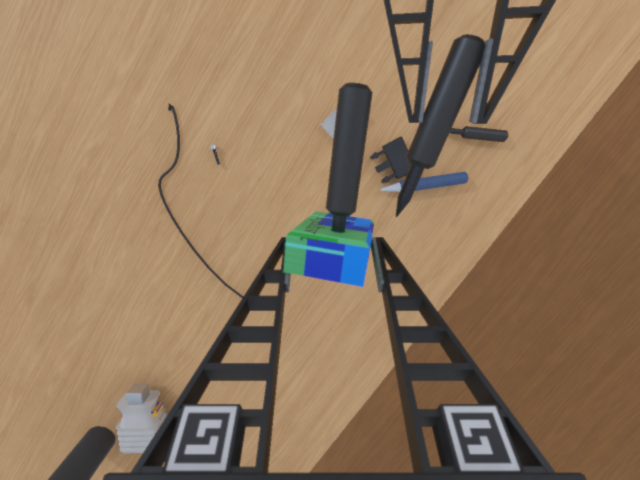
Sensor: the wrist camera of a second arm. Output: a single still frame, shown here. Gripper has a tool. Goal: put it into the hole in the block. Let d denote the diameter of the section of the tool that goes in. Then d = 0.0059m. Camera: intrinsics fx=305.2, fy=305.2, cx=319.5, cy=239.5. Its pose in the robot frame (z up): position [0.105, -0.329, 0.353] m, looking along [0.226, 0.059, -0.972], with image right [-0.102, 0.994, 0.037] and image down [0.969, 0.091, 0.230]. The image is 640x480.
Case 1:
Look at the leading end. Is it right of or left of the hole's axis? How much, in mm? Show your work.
Leading end at (396, 216), hole at (343, 222)
Gap along the axis ≈ 6.2 mm
Pushed straight in, it lands at (393, 229)
Its miss has a component of 51.2 px right
Scale that way ≈ 2.15 px/mm
Offset = 51.2 / 2.15 = 23.8 mm
=> right, 23.8 mm

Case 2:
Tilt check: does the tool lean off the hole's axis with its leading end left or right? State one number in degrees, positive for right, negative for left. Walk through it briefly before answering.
Leading end at (396, 216)
50 mm back along its center line: (444, 103)
If it were straight, that would be at (417, 98)
The difference has a component of 27.2 px right
At about 2.54 px/mm, that's 27.2 / 2.54 = 10.7 mm
Its tail end leans asin(10.7 / 50) = 12° that way, so its leading end points left
=> -12

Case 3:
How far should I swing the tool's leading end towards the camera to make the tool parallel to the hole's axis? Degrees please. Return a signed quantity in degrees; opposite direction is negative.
+1

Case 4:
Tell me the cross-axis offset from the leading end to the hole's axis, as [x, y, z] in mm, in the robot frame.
[-0.3, -23.3, -4.9]

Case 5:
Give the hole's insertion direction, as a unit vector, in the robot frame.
[1.00, 0.00, -0.07]

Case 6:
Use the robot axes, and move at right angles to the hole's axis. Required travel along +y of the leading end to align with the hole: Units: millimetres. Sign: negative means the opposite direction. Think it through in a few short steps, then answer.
Move right ≈ -23.8 mm, along [0.02, 0.98, 0.21]
Move farther from the camera ≈ -0.3 mm, along [-0.07, 0.22, -0.97]
y: -23.8 × 0.98 + -0.3 × 0.22 = -23.4 mm
=> -23.4

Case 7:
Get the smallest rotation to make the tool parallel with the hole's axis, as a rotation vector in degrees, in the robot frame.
[1, -4, 12]
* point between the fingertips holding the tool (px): (445, 122)
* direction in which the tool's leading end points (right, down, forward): [-0.31, 0.89, 0.34]
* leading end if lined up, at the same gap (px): (344, 209)
